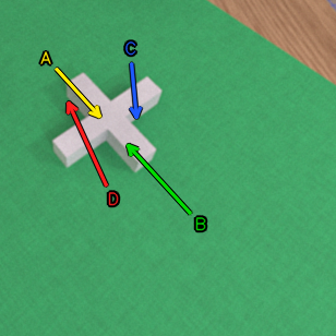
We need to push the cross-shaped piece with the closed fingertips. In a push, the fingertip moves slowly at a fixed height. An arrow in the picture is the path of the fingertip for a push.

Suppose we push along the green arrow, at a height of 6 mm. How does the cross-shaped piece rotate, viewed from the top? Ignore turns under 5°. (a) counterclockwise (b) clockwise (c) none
c
